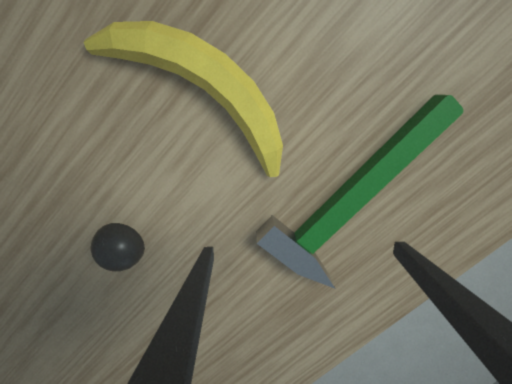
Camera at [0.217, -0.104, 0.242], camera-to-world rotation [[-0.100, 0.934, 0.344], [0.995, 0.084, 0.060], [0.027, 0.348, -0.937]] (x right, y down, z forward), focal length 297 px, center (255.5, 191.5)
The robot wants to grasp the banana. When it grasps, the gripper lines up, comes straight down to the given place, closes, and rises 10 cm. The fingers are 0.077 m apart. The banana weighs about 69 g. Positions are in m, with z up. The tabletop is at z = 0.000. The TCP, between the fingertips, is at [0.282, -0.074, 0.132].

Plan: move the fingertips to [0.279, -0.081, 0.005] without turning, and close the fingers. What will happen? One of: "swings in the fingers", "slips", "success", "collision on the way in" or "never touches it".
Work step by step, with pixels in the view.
Open fingertips: [221, 164] and [315, 162]
Their height above the table: 0.005 m
Way in: clear.
The fingers overlap it by 0.011 m from their tips.
Width at the pads: 0.017 m
Once gripped, the pads press on it about 15° from head-on.
Weight: about 69 g
Center of mass: [207, 83], 0.078 m horizontally from the middle of where it's gripped
The pads can hold that.
Answer: success
